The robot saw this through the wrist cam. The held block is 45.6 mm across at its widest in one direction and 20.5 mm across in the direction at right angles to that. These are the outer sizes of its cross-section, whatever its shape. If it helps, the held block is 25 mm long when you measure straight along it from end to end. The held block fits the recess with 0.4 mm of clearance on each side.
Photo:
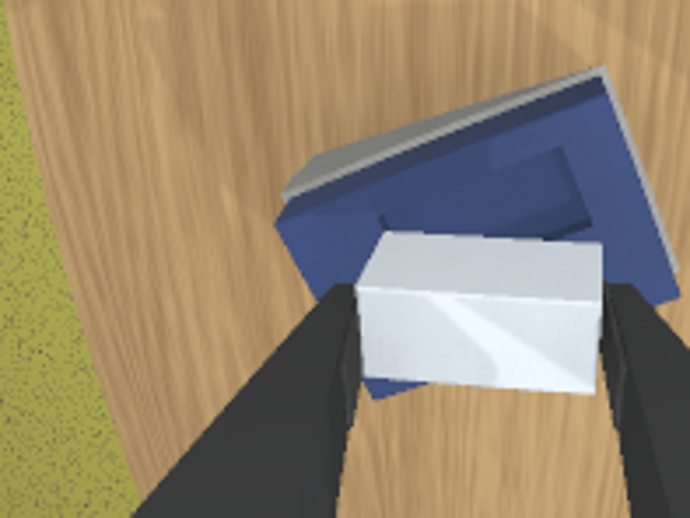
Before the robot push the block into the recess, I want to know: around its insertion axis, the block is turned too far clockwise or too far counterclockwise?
Too far clockwise
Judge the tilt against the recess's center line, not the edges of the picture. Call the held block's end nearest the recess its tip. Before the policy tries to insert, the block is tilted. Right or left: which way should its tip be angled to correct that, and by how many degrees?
Left, 5 degrees
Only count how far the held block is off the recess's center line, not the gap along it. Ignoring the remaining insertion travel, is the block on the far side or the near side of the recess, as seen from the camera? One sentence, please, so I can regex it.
It is on the far side.
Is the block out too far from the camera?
Yes
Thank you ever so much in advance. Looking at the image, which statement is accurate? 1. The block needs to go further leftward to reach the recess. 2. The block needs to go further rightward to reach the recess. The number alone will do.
1
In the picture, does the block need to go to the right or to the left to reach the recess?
It needs to go to the left.
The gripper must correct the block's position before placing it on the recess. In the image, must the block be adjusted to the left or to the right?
To the left
